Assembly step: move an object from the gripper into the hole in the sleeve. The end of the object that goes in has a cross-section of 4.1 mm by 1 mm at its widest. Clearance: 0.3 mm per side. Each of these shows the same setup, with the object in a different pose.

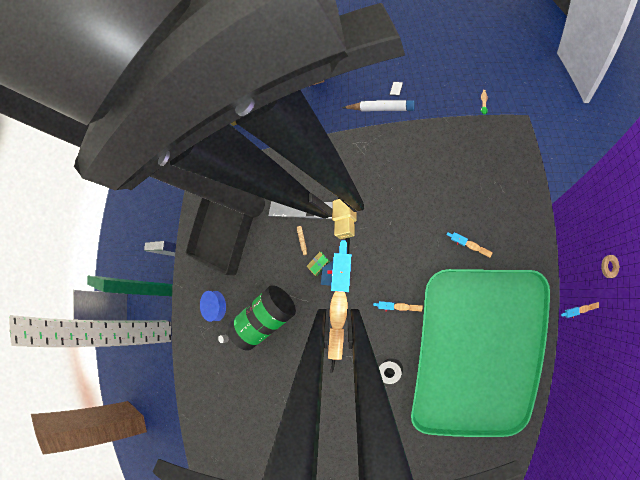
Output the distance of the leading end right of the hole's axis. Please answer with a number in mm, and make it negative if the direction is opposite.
-0.6
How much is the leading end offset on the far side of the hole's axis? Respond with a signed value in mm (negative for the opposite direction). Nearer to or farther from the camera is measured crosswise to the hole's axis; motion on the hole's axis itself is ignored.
1.1
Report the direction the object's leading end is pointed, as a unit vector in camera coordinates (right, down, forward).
[0.08, -0.98, 0.20]

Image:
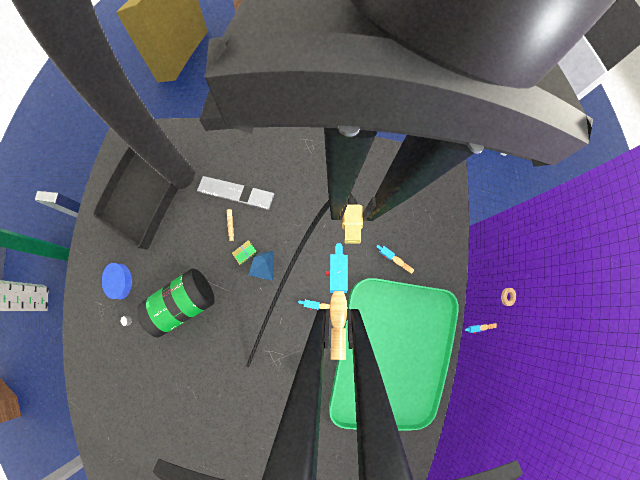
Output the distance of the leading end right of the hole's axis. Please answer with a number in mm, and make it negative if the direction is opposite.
-8.5
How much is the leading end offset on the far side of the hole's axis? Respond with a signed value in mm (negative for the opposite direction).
0.0
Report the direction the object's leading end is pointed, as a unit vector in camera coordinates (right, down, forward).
[0.01, -0.93, 0.37]

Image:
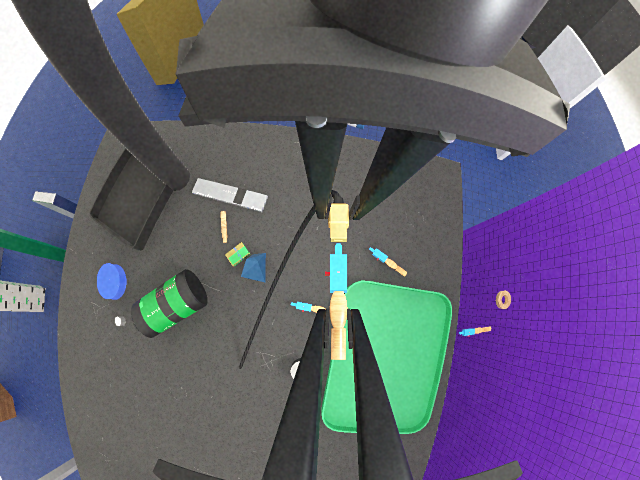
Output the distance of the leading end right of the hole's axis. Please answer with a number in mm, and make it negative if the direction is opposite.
0.0
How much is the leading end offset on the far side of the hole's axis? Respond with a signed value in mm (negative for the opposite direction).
0.0
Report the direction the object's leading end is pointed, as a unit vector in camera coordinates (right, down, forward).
[0.00, -0.93, 0.37]

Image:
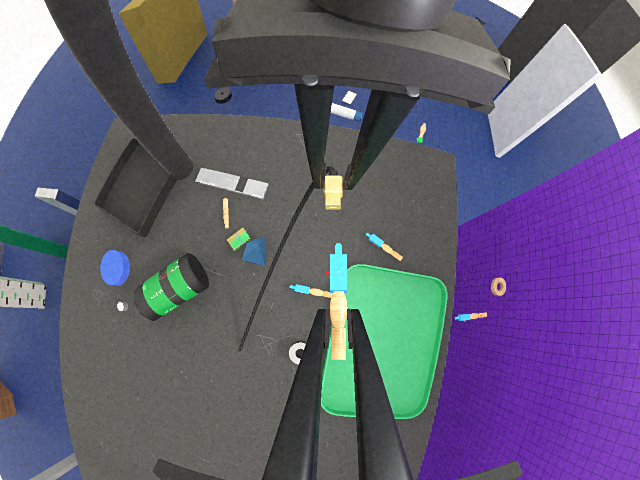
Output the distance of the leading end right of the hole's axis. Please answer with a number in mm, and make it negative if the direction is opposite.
3.7
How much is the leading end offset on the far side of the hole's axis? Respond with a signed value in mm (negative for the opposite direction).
-4.9
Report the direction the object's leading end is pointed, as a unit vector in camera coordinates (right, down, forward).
[0.00, -0.93, 0.37]

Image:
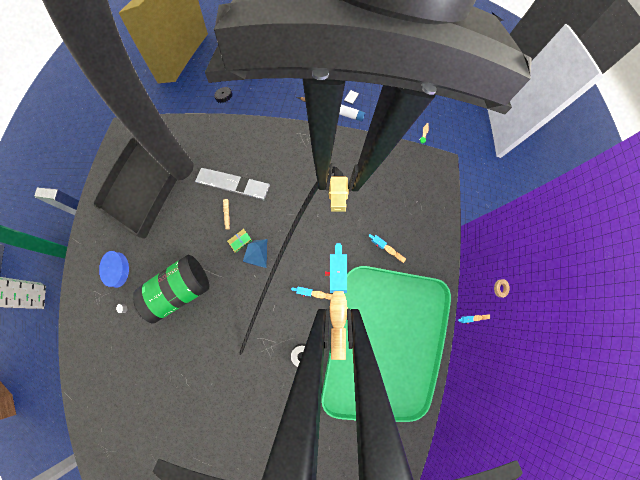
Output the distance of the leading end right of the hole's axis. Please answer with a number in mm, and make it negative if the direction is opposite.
0.1
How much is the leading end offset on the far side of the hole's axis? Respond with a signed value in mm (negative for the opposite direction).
-0.1
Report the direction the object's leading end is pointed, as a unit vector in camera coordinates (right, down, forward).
[0.00, -0.93, 0.37]

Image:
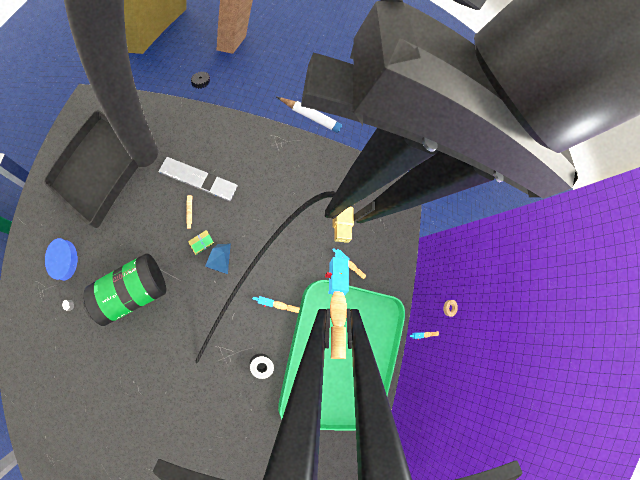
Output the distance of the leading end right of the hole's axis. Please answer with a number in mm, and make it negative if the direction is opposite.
-2.8
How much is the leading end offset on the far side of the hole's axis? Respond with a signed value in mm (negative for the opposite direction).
0.9
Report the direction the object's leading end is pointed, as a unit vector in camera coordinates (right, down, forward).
[0.01, -0.83, 0.56]

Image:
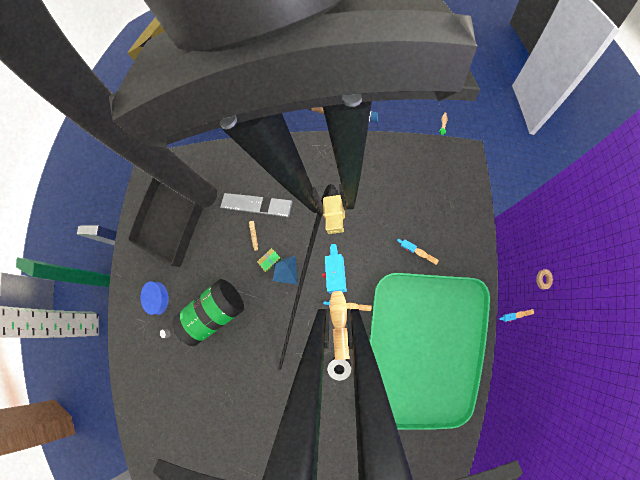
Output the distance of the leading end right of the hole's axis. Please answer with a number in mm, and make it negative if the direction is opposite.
-1.0
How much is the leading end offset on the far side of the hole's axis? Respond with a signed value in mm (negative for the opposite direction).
1.2
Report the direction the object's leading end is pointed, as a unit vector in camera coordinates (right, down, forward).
[-0.07, -0.92, 0.39]

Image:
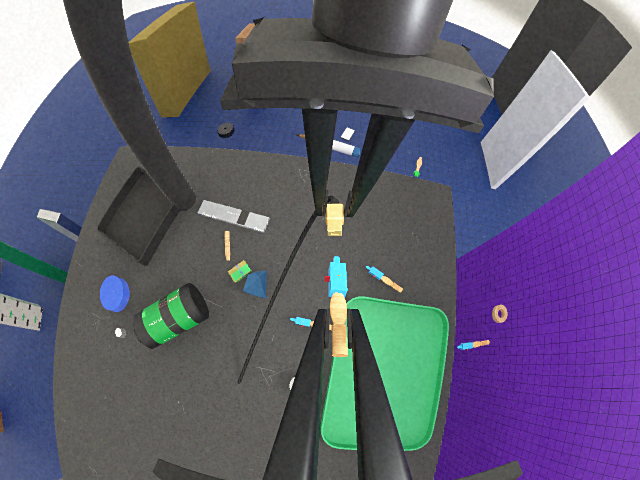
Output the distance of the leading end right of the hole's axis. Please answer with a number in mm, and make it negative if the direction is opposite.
1.2
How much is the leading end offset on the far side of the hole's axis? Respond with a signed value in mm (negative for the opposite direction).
1.1
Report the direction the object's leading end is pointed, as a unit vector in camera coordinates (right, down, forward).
[-0.02, -0.71, 0.70]
